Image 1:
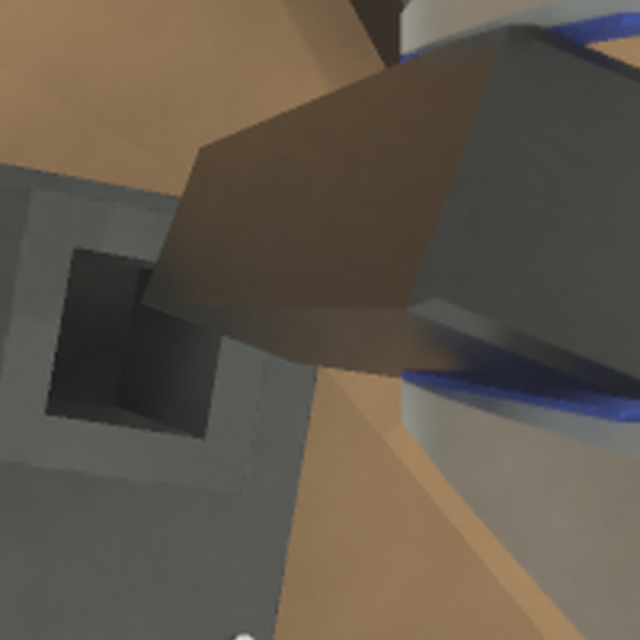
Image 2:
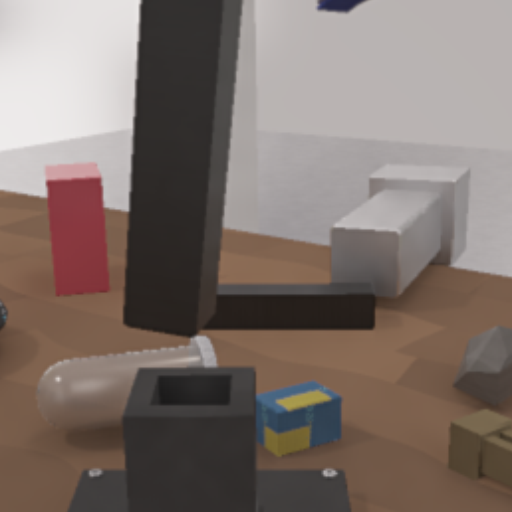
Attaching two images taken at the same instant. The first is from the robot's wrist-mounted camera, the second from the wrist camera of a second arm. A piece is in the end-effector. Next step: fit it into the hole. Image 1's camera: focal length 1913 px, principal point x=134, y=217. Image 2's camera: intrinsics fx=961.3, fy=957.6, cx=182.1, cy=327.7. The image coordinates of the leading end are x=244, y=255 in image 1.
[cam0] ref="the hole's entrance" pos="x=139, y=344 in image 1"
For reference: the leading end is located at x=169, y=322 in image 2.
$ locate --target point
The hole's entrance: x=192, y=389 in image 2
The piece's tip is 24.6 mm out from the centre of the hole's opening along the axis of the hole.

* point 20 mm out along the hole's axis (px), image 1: x=183, y=354
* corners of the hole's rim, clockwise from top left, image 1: x=73, y=247, x=232, y=275, x=204, y=439, x=44, y=414
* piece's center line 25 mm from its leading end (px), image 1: x=294, y=250
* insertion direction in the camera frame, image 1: [-0.26, 0.00, 0.97]
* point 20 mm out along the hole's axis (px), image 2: x=189, y=322
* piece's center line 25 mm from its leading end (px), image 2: x=176, y=229
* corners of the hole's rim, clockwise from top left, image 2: x=158, y=375, x=232, y=374, x=229, y=404, x=149, y=405
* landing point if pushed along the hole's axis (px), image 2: x=173, y=408
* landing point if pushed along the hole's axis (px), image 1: x=186, y=252
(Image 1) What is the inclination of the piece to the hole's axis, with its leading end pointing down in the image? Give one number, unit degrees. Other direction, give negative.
1
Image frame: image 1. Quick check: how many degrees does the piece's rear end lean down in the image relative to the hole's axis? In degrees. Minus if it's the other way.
-1
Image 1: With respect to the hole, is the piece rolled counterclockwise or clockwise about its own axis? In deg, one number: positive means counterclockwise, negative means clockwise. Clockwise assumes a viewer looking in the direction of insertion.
-11
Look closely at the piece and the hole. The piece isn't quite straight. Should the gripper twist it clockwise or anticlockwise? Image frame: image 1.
anticlockwise
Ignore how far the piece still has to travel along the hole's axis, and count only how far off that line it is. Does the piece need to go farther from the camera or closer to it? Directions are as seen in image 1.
Closer to the camera, by 4.5 mm.
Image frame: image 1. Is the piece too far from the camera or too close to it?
Too far from the camera, by 4.5 mm.
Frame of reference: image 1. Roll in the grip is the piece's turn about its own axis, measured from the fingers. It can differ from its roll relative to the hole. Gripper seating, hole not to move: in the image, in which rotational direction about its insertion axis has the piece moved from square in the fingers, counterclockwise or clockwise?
Clockwise
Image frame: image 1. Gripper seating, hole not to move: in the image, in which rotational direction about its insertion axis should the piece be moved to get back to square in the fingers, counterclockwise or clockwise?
Counterclockwise
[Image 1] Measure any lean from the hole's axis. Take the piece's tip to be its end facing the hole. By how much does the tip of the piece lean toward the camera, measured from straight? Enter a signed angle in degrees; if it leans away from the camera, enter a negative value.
-7°
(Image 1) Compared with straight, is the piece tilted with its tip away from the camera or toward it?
It's tilted with its tip away from the camera.
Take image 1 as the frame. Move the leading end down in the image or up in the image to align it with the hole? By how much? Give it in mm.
down, 12.6 mm
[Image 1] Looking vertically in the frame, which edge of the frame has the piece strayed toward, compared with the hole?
The top edge
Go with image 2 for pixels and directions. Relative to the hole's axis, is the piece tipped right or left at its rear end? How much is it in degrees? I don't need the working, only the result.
right, 6°
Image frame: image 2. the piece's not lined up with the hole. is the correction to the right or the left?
to the right
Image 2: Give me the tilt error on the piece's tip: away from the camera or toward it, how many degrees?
Away from the camera, 2°
